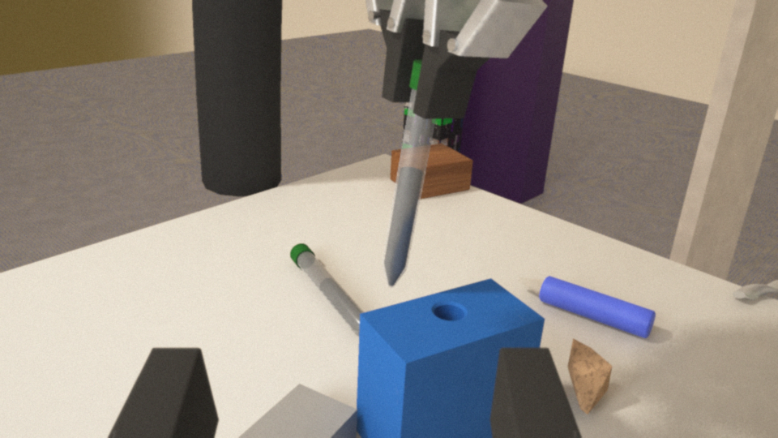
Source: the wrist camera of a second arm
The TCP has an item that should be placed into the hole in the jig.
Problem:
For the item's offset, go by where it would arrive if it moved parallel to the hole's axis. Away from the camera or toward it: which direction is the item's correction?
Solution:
Toward the camera.
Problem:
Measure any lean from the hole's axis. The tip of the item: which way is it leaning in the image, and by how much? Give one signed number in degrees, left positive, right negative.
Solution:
6°
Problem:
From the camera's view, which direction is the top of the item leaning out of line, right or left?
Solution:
Right
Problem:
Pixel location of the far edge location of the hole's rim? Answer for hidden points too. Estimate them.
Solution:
(449, 302)
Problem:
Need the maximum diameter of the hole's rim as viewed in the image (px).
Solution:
31
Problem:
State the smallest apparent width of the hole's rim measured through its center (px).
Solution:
17
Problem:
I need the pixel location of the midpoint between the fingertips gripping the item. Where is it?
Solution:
(422, 107)
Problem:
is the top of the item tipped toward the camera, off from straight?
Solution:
no
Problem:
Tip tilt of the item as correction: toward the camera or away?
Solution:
As correction, the tip should be tilted 3° away from the camera.
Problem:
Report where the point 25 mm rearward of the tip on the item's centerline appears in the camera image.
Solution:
(399, 238)
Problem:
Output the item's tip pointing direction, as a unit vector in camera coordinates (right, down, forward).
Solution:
[-0.16, 0.91, 0.39]
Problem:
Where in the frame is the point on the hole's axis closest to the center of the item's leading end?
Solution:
(449, 310)
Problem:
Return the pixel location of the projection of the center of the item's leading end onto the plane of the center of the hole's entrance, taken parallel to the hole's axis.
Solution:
(390, 286)
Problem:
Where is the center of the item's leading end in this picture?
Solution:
(390, 286)
